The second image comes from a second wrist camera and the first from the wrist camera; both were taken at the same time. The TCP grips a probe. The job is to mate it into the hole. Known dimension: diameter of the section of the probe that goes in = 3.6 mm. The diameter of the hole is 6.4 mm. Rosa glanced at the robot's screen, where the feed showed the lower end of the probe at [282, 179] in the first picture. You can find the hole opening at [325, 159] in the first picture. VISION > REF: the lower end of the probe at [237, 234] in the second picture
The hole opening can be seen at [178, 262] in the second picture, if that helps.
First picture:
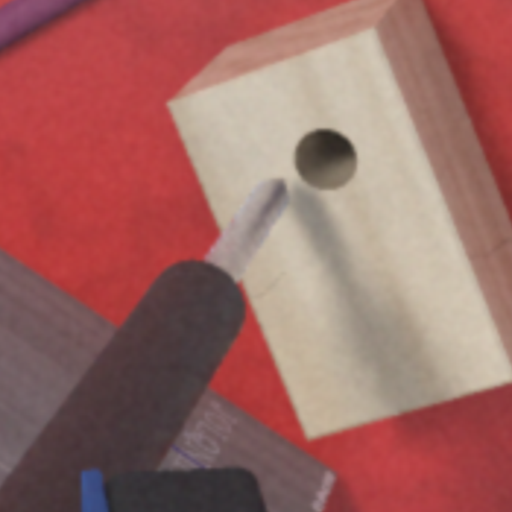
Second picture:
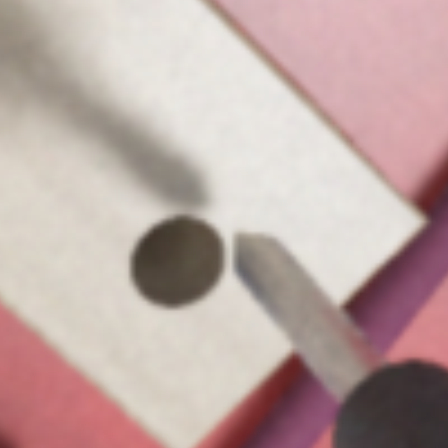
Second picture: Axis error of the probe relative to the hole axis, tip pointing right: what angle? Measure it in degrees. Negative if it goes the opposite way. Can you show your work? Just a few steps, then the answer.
Tip at [237, 234]
30 mm back along its center line: [380, 402]
If it were straight, that would be at [382, 422]
The difference has a component of 0.9 px left
At about 17.63 px/mm, that's 0.9 / 17.63 = 0.1 mm
Its rear end leans asin(0.1 / 30) = 0° that way
=> 0

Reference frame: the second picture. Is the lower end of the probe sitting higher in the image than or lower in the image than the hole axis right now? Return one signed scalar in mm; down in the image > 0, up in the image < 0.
-2.5

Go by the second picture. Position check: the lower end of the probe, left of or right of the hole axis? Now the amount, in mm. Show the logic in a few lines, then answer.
Tip at [237, 234], hole at [178, 262]
Gap along the axis ≈ 3.0 mm
Pushed straight in, it lands at [225, 218]
Its miss has a component of 49.8 px right
Scale that way ≈ 15.45 px/mm
Offset = 49.8 / 15.45 = 3.2 mm
=> Right, 3.2 mm

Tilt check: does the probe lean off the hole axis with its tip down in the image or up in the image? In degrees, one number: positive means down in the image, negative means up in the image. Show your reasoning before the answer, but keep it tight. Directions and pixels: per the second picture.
Tip at [237, 234]
30 mm back along its center line: [380, 402]
If it were straight, that would be at [382, 422]
The difference has a component of 20.6 px up in the image
At about 16.36 px/mm, that's 20.6 / 16.36 = 1.3 mm
Its rear end leans asin(1.3 / 30) = 2° that way, so its tip points down in the image
=> 2

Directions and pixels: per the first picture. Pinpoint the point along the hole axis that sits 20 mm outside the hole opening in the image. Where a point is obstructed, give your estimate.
[286, 216]

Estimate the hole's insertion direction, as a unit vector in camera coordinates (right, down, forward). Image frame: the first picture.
[0.31, -0.22, 0.92]

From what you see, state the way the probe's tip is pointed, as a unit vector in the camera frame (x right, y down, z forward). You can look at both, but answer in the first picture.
[0.32, -0.26, 0.91]

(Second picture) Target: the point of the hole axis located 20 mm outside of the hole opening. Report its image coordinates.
[264, 382]

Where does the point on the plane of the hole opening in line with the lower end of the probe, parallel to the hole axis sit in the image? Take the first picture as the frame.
[288, 171]

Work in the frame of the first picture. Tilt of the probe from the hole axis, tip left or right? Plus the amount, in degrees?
0 degrees
